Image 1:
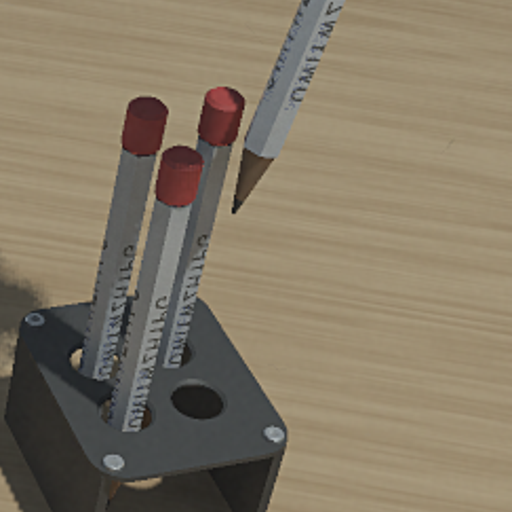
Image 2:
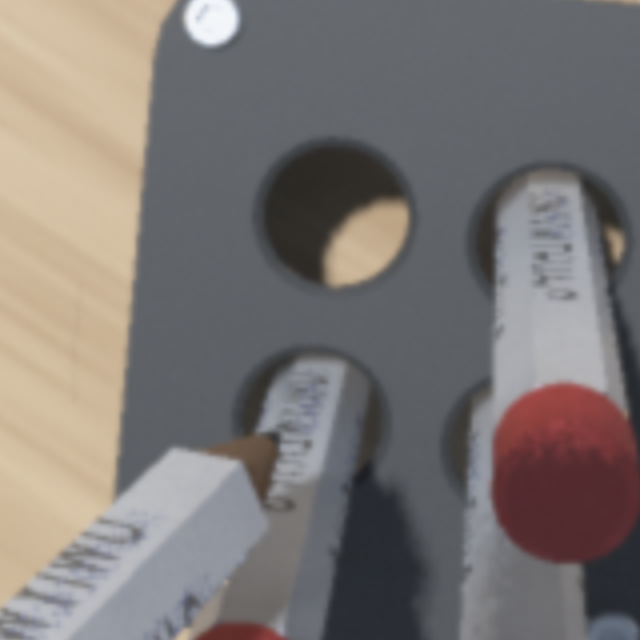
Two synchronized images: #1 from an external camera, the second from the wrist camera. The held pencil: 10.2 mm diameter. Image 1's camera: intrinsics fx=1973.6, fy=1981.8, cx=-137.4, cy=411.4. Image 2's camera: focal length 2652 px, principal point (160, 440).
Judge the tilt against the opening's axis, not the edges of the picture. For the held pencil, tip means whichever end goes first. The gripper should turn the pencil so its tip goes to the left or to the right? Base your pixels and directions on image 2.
So the tip goes to the left.

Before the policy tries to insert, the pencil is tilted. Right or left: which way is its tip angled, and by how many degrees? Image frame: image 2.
Right, 11 degrees

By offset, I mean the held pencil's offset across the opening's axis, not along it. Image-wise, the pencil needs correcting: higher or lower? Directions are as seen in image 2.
Higher

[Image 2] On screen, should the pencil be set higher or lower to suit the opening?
higher

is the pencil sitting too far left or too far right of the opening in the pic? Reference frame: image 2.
too far left
